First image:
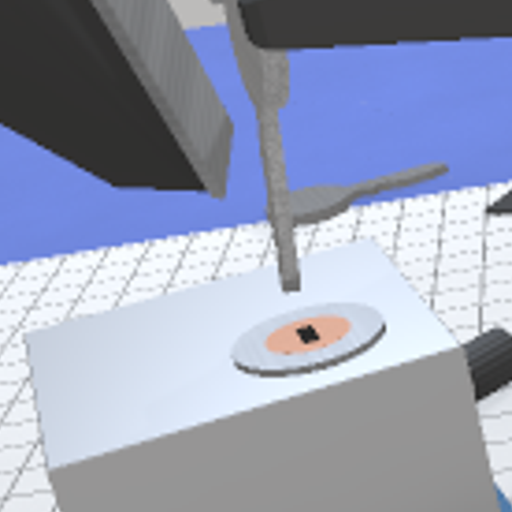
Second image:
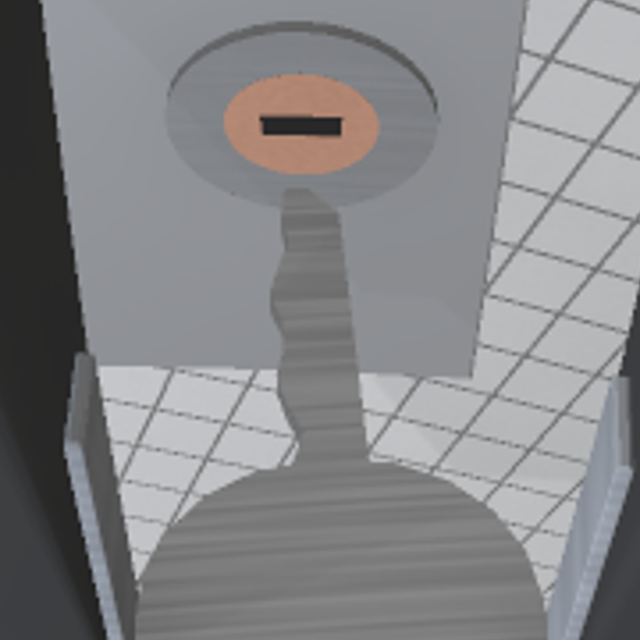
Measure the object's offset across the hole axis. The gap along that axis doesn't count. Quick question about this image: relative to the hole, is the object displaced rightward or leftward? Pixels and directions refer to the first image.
It's displaced leftward.

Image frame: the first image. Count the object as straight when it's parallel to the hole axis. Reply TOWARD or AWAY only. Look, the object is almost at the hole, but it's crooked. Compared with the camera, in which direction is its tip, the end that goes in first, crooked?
AWAY

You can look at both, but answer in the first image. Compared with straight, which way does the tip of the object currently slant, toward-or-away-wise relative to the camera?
Away from the camera

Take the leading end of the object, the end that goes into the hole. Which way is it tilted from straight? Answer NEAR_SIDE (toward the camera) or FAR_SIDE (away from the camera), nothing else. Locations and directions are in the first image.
FAR_SIDE

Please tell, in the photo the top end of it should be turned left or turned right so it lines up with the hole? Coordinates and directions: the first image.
left
